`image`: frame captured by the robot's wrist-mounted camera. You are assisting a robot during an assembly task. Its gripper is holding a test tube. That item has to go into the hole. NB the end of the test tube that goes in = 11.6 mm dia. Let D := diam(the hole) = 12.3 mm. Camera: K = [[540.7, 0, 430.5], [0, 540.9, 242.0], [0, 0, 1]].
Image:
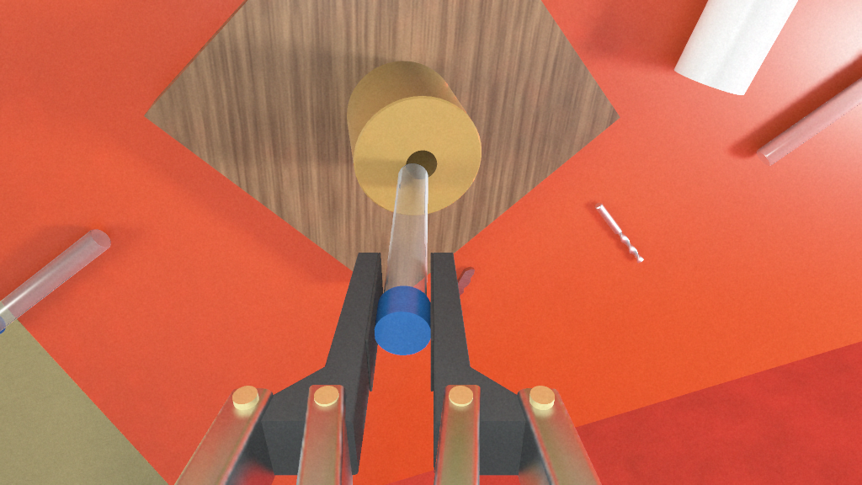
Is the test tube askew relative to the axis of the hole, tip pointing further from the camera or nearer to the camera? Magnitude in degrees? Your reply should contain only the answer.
further, 5°
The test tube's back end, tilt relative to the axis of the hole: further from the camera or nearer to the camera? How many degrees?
nearer, 5°
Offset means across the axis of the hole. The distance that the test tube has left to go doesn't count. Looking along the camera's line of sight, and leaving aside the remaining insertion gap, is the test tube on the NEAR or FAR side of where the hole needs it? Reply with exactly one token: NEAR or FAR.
FAR
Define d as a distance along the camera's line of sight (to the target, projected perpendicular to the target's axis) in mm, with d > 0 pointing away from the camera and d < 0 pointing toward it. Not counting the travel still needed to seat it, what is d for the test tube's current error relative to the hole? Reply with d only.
2.7
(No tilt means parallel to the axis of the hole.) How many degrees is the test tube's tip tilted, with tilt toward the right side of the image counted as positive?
9°
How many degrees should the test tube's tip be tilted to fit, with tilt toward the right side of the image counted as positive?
-9°
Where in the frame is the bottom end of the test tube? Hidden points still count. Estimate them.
[413, 176]
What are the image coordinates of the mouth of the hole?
[421, 165]
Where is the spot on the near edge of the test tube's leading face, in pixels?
[408, 164]
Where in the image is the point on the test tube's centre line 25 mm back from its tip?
[411, 206]
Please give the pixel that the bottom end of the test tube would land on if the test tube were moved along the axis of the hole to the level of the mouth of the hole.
[412, 174]
